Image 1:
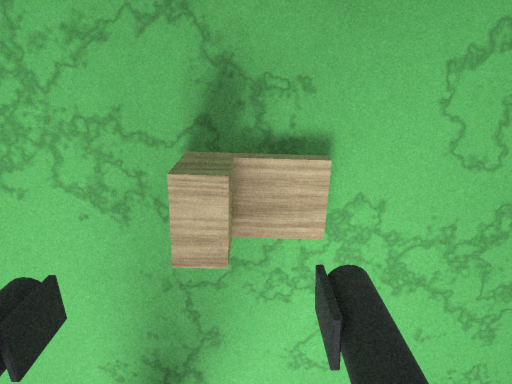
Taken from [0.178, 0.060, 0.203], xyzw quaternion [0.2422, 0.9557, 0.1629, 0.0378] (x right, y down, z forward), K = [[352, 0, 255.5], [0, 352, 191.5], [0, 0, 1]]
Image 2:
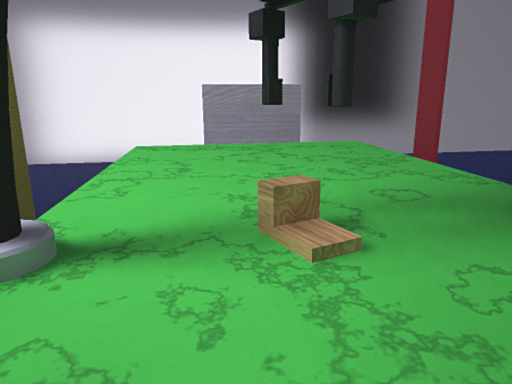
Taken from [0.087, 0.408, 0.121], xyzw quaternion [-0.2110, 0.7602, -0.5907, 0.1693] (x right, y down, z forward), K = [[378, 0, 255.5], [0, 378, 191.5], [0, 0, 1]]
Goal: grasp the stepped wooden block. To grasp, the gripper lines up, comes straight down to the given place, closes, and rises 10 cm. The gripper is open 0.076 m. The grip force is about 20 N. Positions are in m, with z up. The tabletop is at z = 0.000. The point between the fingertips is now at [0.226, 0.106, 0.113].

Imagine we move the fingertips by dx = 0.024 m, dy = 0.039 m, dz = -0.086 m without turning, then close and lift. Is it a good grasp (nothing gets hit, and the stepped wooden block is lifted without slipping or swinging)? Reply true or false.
false

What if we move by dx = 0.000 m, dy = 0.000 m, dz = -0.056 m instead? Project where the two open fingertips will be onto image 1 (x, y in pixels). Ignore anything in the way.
[126, 220] and [294, 213]

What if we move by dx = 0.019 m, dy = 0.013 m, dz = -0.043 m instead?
[97, 275] and [272, 268]

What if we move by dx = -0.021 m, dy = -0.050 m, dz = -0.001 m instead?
[6, 115] and [305, 102]
